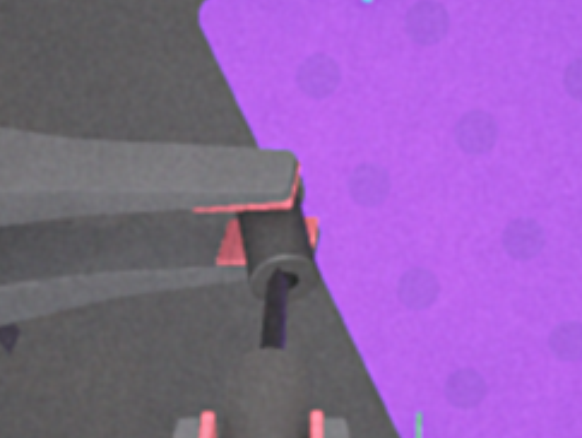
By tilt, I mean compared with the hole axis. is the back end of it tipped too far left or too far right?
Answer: left
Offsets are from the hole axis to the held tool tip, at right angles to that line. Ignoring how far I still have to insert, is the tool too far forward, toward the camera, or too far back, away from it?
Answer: It's too far forward.
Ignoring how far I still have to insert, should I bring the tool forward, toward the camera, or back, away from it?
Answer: I should bring it back.
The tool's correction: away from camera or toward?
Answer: Away from the camera.
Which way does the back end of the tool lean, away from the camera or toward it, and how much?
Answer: Toward the camera, 17 degrees.
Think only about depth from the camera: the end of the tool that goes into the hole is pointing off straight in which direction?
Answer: Away from the camera
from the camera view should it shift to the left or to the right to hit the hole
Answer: to the right
